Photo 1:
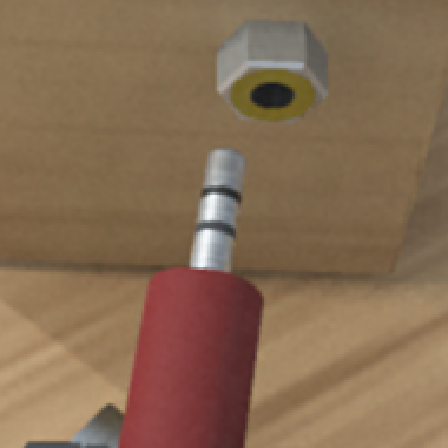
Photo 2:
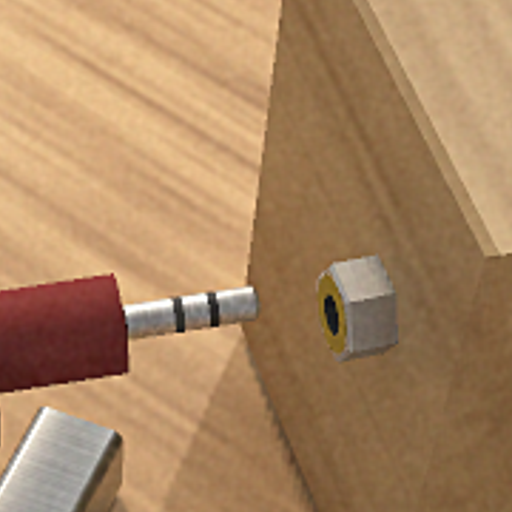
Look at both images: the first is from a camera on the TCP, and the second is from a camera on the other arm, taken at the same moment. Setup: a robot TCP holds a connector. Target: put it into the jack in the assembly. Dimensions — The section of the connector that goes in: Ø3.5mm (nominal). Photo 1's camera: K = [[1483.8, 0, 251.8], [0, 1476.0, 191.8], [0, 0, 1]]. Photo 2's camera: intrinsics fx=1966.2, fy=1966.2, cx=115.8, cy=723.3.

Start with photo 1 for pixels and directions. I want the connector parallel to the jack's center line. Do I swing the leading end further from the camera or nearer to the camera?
Further
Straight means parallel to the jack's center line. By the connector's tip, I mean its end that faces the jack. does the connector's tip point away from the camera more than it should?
no
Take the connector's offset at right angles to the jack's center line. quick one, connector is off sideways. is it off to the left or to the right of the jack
to the left
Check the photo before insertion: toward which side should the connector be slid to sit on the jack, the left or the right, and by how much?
The right, 3.9 mm
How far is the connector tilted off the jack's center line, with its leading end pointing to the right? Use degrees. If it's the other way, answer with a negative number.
6
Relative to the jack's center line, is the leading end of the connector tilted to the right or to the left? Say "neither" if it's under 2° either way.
Right
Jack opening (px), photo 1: (272,95)
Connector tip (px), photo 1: (227,155)
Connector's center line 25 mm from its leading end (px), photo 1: (186,416)
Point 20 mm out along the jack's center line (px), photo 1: (271,285)
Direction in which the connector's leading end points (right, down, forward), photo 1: [0.12, -0.86, 0.50]
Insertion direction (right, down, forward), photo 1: [0.01, -0.83, 0.55]
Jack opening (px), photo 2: (332,314)
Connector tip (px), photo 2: (257,302)
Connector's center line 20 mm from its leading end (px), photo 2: (60,333)
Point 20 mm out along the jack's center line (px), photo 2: (140,354)
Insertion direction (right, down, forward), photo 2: [0.96, -0.23, 0.17]
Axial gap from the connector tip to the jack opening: 6.5 mm
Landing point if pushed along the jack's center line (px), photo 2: (318,290)
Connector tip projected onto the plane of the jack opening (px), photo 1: (229,97)
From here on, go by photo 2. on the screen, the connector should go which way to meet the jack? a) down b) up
a
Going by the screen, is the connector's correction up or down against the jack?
The correction is down on the screen.
